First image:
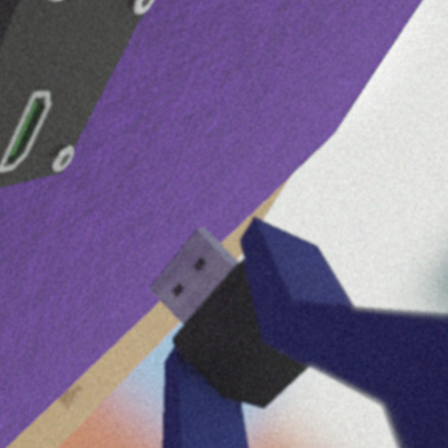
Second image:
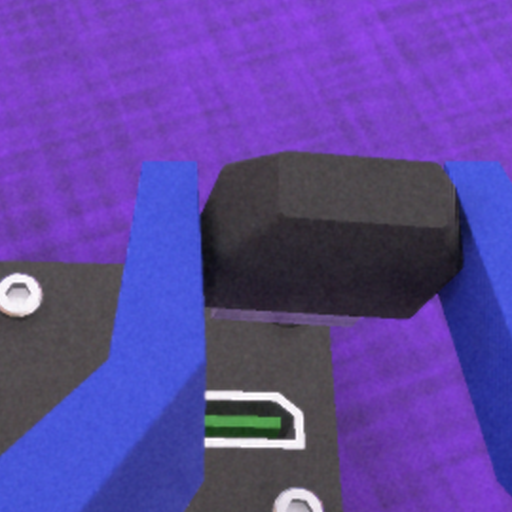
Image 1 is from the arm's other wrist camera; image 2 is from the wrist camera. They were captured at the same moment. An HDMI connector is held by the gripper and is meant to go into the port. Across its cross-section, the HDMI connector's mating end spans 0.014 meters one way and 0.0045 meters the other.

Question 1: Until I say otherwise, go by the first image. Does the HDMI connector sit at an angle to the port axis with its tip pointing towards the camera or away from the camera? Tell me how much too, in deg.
Away, 3°
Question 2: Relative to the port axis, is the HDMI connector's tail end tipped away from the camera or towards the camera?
Towards
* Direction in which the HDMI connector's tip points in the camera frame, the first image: [-0.67, -0.71, 0.23]
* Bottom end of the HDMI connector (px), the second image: (281, 301)
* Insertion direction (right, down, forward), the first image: [-0.76, -0.62, 0.19]
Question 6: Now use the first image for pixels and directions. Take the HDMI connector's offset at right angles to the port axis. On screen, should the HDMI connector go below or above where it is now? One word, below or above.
above
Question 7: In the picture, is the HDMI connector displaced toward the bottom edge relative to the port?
Yes
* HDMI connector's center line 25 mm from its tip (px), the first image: (284, 366)
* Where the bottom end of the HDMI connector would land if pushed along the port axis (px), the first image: (23, 134)
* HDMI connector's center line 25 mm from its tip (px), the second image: (353, 202)
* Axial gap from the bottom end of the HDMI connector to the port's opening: 35.3 mm
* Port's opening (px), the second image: (236, 419)
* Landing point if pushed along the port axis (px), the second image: (241, 422)
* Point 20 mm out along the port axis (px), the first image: (111, 199)
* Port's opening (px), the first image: (26, 131)
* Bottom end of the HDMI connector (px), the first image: (177, 256)
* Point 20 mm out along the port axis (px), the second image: (256, 356)
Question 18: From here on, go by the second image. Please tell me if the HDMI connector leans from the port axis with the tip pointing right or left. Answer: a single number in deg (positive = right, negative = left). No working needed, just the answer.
-7
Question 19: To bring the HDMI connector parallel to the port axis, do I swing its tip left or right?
Right
